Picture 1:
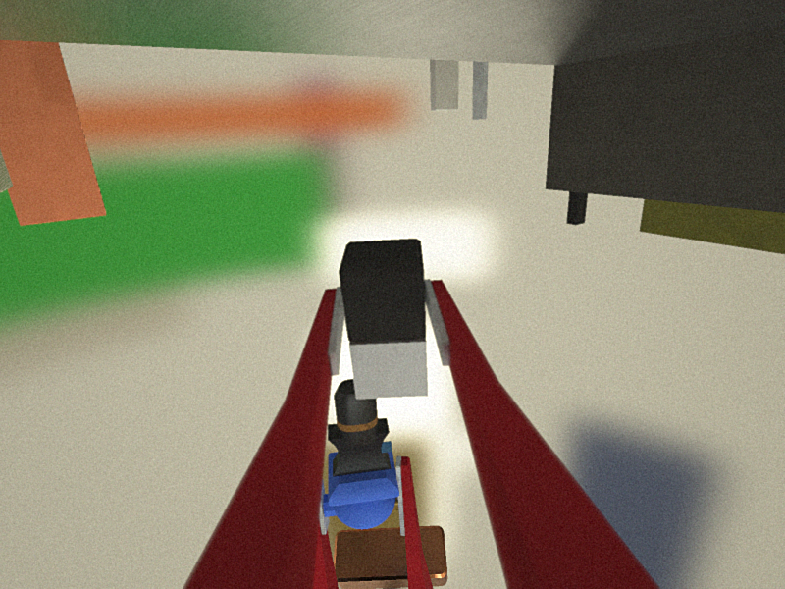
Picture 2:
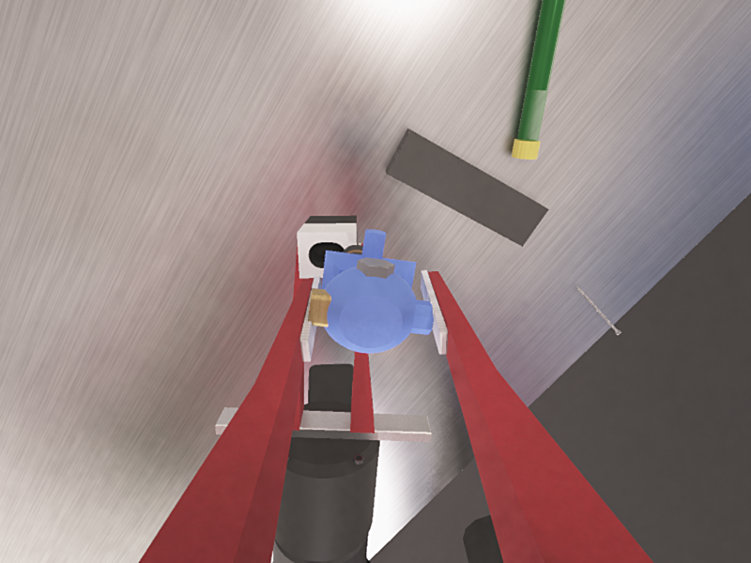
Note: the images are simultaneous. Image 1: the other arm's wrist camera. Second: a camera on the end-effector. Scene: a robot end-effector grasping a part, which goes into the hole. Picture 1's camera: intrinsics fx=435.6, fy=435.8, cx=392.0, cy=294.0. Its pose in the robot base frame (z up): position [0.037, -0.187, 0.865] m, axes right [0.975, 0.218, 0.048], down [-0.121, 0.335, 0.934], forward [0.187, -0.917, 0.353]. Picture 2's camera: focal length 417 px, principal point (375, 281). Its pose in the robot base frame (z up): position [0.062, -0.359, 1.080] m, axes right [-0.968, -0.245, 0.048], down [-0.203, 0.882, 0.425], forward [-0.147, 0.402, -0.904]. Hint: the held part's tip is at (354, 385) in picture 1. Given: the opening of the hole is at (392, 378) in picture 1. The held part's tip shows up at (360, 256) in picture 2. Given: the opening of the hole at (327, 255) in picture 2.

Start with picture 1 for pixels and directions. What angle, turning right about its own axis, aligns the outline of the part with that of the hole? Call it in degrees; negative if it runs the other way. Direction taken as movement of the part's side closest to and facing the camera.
-9
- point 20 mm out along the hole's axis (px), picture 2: (322, 270)
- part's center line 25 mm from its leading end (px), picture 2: (363, 275)
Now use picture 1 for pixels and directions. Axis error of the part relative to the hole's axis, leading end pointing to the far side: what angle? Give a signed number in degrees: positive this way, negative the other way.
0
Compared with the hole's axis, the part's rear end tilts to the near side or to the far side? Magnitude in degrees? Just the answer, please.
0 degrees
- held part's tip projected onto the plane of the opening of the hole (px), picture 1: (353, 379)
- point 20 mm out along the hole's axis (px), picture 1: (396, 425)
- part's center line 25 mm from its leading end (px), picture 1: (359, 442)
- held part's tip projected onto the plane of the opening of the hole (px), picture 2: (360, 254)
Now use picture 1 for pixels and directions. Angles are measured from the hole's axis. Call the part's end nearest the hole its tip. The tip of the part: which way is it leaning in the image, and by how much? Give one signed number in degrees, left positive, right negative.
-2°
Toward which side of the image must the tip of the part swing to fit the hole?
Left
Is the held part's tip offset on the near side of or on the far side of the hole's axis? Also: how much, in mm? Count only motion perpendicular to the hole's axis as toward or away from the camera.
1.6 mm to the far side
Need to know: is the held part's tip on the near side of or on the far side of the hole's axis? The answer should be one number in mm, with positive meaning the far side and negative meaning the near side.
1.6
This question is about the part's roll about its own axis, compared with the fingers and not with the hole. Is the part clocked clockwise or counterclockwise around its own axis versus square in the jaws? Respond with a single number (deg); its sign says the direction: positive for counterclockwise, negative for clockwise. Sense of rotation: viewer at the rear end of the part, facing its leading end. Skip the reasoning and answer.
-11
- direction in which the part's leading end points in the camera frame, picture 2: [-0.07, -0.30, 0.95]
